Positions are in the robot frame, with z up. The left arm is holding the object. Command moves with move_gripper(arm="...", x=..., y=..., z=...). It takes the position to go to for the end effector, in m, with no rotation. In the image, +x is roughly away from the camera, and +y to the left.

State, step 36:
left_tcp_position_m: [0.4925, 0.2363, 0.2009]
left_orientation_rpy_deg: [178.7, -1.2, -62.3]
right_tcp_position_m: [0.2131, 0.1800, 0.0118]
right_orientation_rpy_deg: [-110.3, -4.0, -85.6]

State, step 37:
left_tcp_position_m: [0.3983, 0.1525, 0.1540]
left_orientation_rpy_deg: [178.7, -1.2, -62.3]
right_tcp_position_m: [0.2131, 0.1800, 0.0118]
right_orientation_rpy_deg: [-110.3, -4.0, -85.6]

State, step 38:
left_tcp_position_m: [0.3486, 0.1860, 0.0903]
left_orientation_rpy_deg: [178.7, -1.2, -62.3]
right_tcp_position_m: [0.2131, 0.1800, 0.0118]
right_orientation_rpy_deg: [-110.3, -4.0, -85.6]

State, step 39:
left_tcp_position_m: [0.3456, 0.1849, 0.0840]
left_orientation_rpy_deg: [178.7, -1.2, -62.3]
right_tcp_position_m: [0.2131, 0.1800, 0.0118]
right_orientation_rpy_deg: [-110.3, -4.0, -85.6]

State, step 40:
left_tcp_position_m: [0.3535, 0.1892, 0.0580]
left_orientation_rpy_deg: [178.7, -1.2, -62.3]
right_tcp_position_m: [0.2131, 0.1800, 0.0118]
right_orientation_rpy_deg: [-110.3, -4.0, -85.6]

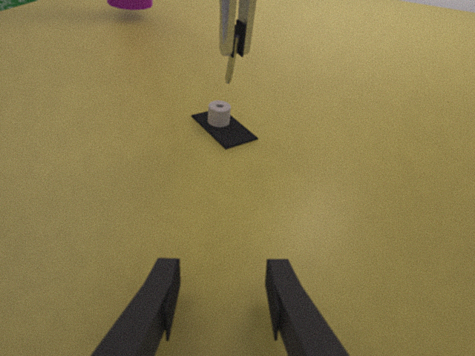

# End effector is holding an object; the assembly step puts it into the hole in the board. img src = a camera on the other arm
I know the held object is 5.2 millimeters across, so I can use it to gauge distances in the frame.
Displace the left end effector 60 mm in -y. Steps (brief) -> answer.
Now at [0.3535, 0.1892, 0.0580]
Move by [0.0000, -0.0600, 0.0000]
x: 0.3535 + 0.0000 = 0.3535
y: 0.1892 - 0.0600 = 0.1292
z: 0.0580 + 0.0000 = 0.0580
Answer: move_gripper(arm="left", x=0.3535, y=0.1292, z=0.0580)
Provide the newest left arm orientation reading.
[178.7, -1.2, -62.3]
